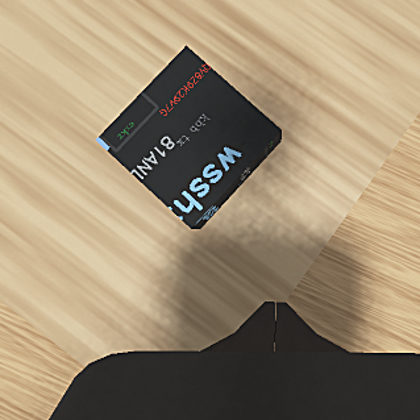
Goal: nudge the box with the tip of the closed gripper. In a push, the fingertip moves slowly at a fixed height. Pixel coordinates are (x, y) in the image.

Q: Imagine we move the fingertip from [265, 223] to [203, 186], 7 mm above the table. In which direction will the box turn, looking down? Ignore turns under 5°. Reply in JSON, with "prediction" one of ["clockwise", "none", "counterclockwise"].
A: {"prediction": "clockwise"}
